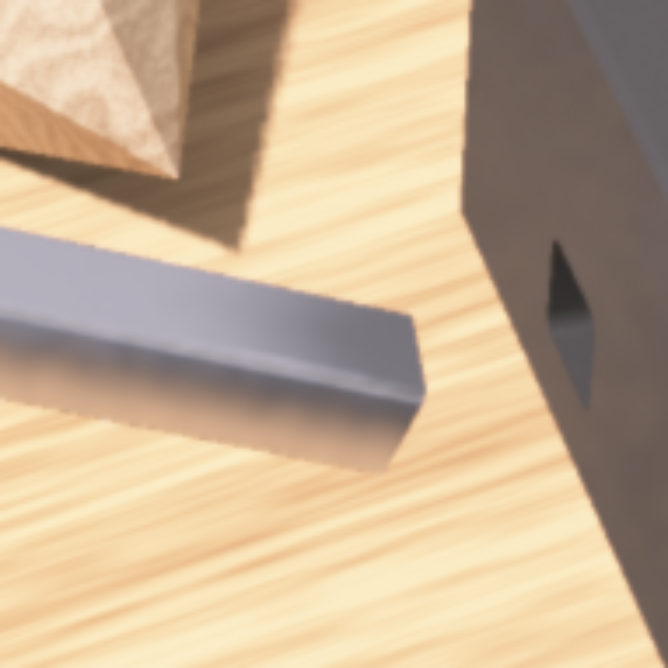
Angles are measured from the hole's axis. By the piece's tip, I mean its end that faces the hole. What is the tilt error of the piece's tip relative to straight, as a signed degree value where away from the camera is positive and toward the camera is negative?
+10°

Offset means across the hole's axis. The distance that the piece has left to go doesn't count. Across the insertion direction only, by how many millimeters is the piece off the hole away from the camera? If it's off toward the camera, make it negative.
-2.2 mm

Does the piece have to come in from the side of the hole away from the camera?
No

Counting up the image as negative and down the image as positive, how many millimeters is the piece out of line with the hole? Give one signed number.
+2.9 mm

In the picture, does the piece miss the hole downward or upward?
It misses downward in the picture.

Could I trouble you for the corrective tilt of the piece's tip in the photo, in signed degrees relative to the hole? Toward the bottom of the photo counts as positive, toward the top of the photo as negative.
-21°
